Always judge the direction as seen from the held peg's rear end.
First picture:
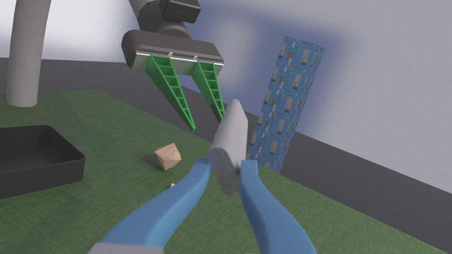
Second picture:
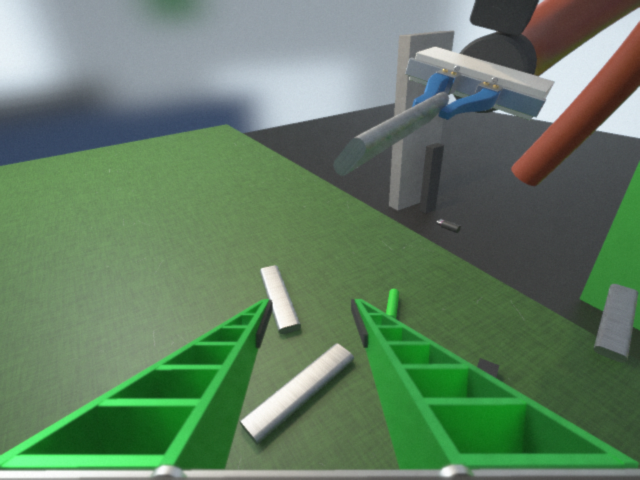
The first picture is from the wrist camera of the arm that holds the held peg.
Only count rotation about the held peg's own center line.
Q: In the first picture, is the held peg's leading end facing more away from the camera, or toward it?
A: away
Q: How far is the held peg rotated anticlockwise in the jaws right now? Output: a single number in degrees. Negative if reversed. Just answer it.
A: 25.5
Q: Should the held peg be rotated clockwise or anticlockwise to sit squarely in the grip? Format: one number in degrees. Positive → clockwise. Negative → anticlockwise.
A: 25.5
